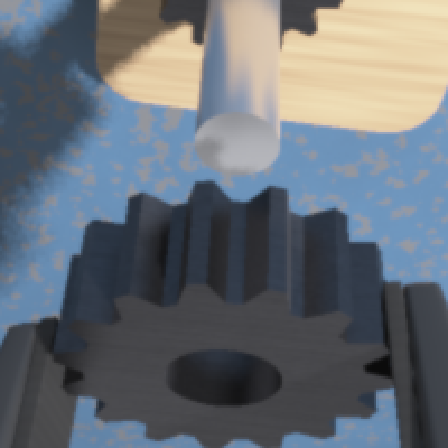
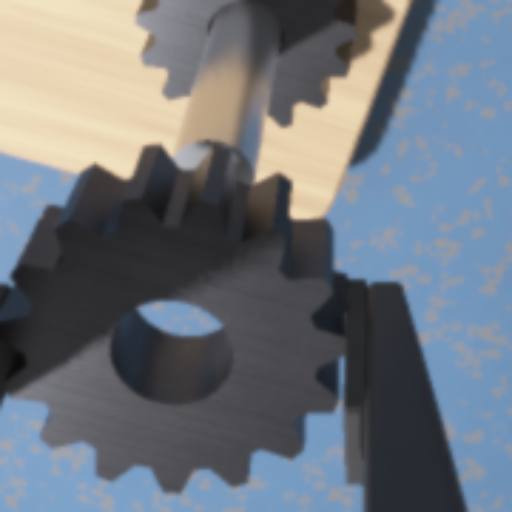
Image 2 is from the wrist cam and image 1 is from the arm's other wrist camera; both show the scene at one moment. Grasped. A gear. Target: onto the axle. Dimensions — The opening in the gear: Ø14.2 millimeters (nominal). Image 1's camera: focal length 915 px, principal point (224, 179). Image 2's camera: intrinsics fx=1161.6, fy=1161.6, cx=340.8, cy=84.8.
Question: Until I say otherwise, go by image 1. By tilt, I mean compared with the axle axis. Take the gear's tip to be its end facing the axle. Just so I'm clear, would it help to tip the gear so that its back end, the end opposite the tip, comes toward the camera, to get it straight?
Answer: Yes
